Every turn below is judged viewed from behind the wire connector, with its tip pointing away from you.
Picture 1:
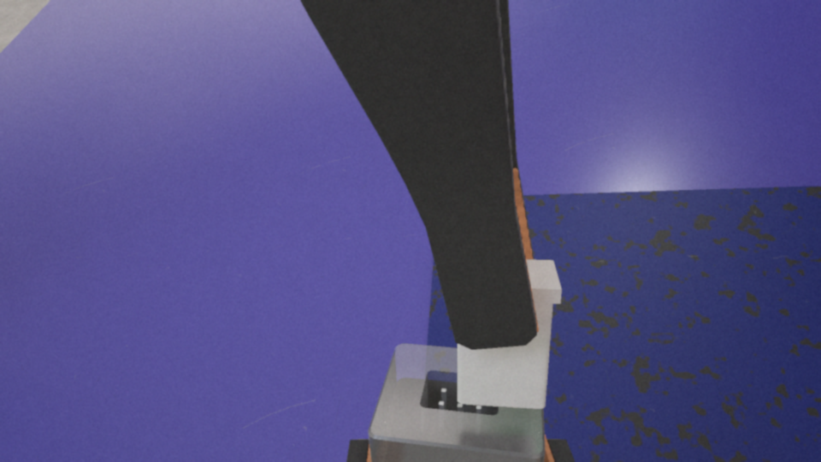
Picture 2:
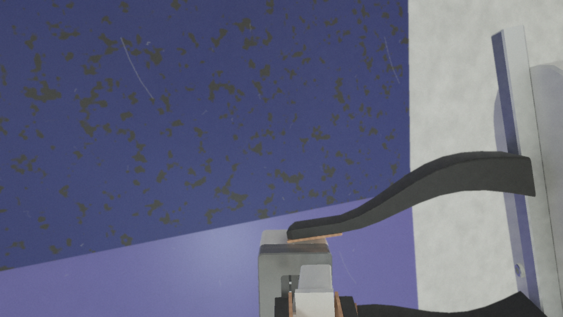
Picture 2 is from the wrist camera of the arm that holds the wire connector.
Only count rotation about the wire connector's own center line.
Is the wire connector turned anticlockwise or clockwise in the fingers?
anticlockwise
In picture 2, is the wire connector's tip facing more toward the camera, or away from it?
away
